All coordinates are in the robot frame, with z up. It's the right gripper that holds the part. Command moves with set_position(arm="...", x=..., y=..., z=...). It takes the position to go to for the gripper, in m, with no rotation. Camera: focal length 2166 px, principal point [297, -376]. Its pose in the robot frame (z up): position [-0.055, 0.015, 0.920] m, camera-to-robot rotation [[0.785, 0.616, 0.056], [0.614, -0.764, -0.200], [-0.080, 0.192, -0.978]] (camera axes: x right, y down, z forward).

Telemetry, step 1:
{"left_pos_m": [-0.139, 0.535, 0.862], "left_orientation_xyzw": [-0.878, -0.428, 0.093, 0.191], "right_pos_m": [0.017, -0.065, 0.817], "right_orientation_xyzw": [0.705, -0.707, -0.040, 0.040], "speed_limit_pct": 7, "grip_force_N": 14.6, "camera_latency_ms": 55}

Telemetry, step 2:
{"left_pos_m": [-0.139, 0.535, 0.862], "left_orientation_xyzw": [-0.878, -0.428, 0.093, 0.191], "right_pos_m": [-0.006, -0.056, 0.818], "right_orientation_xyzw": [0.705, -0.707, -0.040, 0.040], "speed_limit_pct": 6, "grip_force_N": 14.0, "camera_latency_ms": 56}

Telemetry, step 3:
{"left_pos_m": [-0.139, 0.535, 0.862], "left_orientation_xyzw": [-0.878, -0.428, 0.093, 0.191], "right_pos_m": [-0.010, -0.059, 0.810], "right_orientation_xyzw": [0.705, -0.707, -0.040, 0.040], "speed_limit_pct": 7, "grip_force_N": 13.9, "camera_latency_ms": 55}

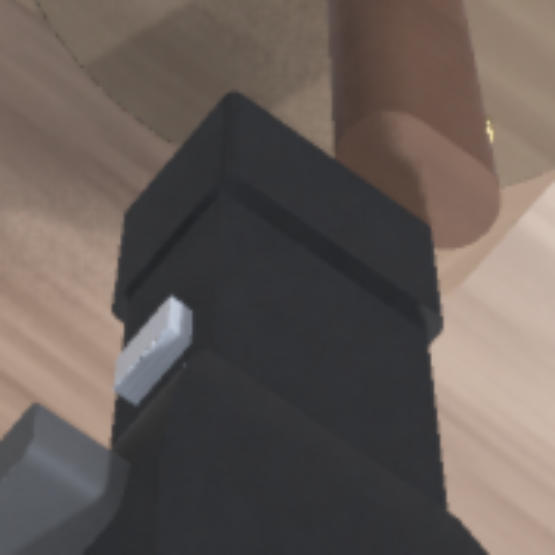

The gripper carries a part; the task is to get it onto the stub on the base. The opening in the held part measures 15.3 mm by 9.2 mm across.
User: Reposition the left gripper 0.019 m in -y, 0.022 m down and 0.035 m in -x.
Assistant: set_position(arm="left", x=-0.174, y=0.516, z=0.840)
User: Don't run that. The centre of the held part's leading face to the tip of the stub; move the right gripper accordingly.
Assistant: set_position(arm="right", x=-0.003, y=-0.049, z=0.809)
